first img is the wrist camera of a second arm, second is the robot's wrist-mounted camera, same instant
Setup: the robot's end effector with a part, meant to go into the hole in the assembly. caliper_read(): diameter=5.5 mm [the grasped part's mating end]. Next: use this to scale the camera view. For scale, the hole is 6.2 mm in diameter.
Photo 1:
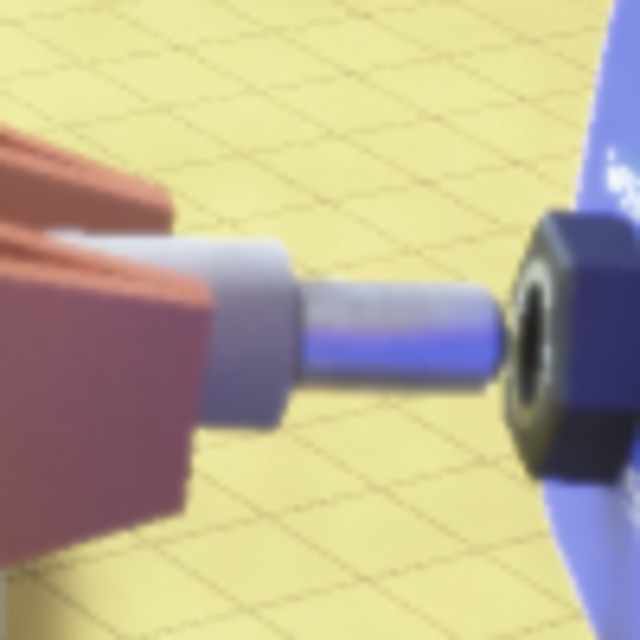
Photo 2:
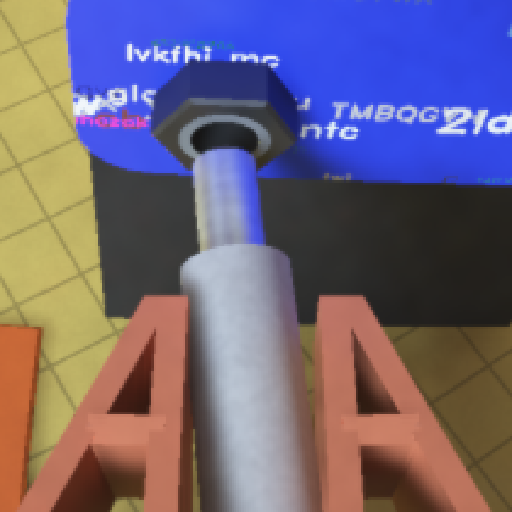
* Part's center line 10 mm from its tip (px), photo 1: (292, 336)
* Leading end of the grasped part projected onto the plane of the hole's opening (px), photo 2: (223, 140)
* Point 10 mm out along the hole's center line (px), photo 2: (222, 240)
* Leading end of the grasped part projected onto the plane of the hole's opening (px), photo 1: (531, 343)
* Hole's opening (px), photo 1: (531, 344)
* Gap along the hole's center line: 0.2 cm
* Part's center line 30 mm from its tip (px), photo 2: (260, 492)
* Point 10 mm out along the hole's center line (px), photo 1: (325, 330)
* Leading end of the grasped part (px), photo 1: (494, 341)
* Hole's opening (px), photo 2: (224, 140)
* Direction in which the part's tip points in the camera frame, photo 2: [-0.11, -0.79, 0.60]
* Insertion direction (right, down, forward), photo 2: [0.00, -0.79, 0.61]
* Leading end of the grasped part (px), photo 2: (223, 157)

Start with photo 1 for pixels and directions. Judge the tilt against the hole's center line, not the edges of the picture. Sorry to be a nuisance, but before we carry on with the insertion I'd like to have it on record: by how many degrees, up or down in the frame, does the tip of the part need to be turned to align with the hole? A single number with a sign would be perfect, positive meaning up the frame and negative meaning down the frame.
-3°

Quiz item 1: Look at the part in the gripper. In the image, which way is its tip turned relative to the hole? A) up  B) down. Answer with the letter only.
A
